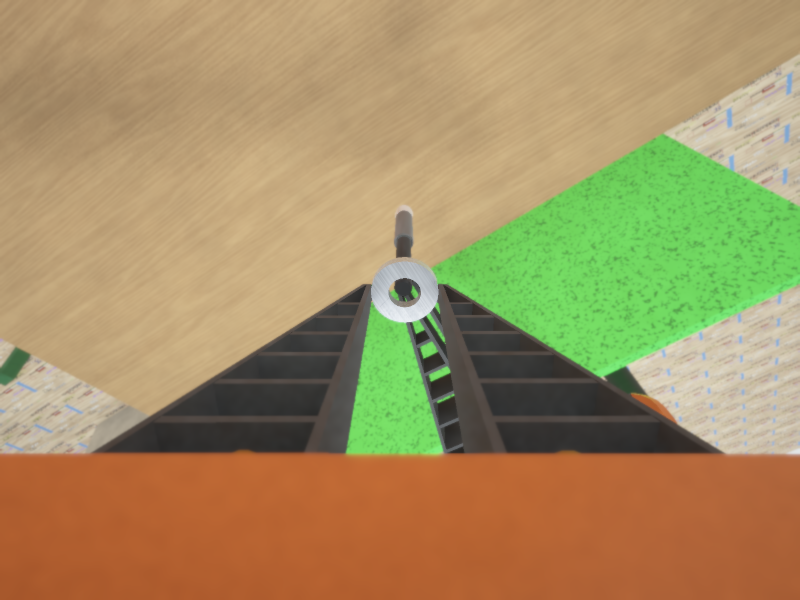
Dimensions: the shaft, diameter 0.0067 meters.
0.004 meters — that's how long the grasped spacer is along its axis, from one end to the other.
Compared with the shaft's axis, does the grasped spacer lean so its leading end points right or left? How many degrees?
0.3° right

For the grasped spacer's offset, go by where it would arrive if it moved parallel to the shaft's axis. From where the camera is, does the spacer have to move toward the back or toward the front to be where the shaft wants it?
back

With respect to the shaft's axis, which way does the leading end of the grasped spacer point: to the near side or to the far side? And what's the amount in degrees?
0.2° to the far side

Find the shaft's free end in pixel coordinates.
(403, 288)

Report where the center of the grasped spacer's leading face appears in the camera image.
(404, 287)

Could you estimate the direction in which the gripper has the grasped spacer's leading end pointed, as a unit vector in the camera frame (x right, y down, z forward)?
[0.02, -0.45, 0.89]

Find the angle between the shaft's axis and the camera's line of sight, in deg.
25.6

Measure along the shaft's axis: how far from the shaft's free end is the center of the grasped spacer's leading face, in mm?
2 mm

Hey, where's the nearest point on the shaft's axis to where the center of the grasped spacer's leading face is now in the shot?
(403, 291)

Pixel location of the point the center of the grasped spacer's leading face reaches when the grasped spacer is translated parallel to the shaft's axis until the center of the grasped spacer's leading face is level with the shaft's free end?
(404, 284)
